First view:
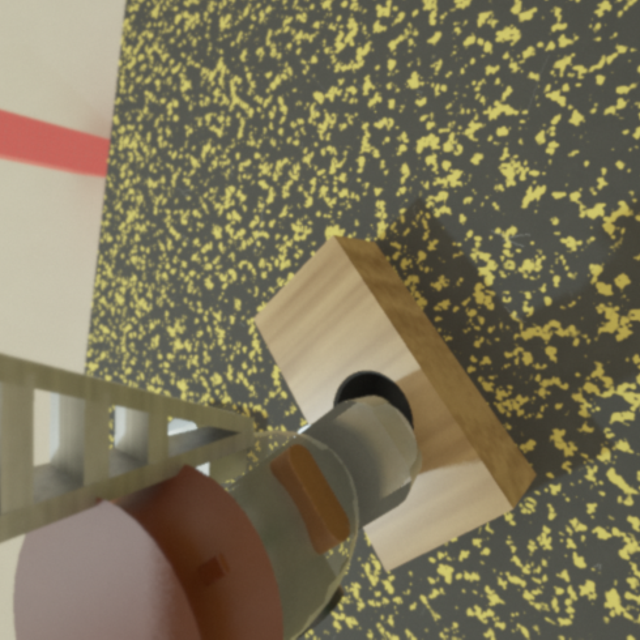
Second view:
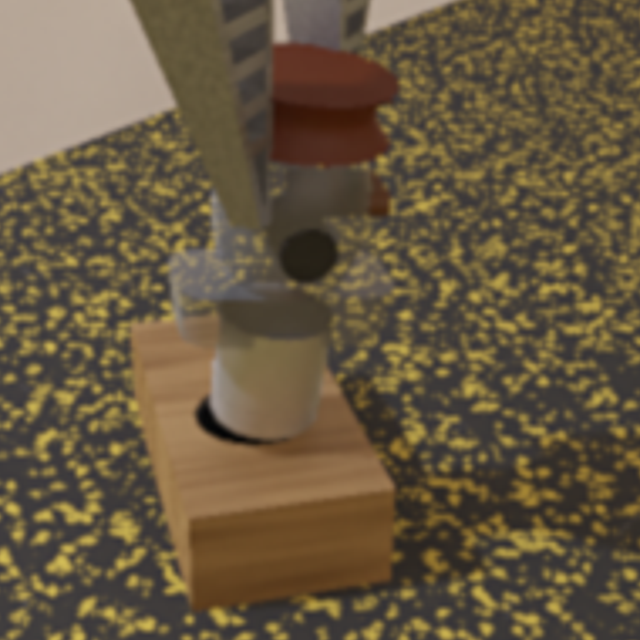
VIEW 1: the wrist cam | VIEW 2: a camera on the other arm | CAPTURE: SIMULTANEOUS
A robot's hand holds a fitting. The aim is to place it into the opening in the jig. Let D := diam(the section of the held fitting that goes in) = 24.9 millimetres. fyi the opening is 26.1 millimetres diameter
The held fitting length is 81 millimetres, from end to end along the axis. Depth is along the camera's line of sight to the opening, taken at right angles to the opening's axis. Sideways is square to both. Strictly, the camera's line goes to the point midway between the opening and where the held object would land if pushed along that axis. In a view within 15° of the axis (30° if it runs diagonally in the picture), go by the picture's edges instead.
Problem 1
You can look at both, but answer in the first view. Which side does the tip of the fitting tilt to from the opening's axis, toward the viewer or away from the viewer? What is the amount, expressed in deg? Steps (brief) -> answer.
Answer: If it were straight, the fitting would be seen about 36° from end-on
It's seen about 30° from end-on
Its back end leans 36 - 30 = 6° toward the viewer, so its tip points away from the viewer
Answer: Away, 6°
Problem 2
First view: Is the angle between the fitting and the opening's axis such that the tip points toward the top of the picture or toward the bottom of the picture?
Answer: Up
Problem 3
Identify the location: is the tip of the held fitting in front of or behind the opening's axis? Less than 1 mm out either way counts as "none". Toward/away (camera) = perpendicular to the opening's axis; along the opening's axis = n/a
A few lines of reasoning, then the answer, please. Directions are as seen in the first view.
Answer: The first view: tip at x=375, y=442, opening at x=370, y=418
The second view: tip at x=263, y=408, opening at x=253, y=412
Let g be the gap along the axis, d the offset away from the first view's camera, and s the offset downward in the first view
s ≈ 6.7 mm
In the first view it looks 1.3 mm out along the axis: 0.58 g + 0.81 d - 0.03 s = 1.3
In the second view it looks 1.0 mm out along the axis: 0.85 g - 0.04 d - 0.52 s = 1.0
Solving: g = 5.2 mm, d = -1.9 mm
Answer: In front
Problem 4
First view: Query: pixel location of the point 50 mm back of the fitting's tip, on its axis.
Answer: x=262, y=527
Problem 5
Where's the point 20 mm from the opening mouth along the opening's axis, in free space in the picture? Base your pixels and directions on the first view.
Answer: x=329, y=436
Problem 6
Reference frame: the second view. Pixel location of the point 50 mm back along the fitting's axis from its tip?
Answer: x=290, y=213
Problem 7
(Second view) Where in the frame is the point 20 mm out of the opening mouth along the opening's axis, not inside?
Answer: x=252, y=338
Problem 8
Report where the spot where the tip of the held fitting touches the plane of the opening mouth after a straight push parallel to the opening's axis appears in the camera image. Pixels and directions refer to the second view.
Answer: x=264, y=427
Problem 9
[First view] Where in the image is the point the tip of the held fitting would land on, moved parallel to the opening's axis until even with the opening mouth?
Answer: x=385, y=437
